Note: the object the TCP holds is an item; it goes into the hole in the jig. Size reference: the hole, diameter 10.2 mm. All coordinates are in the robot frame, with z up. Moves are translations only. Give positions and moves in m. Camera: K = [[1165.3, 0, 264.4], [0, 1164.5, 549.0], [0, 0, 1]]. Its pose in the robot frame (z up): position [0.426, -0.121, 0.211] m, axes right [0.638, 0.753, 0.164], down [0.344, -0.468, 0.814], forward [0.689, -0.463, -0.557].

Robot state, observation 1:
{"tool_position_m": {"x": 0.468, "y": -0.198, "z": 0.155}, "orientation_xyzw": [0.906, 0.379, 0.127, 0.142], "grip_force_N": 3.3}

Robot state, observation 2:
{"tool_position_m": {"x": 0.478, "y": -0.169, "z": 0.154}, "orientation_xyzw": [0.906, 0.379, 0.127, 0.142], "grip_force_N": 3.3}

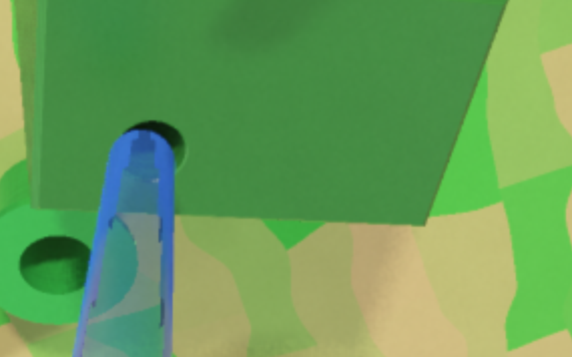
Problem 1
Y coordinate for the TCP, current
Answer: -0.169 m
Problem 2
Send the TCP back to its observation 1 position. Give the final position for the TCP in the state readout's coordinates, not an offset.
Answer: {"x": 0.468, "y": -0.198, "z": 0.155}
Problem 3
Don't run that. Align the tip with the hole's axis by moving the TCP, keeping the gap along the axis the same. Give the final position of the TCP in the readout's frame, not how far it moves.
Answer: {"x": 0.485, "y": -0.172, "z": 0.154}
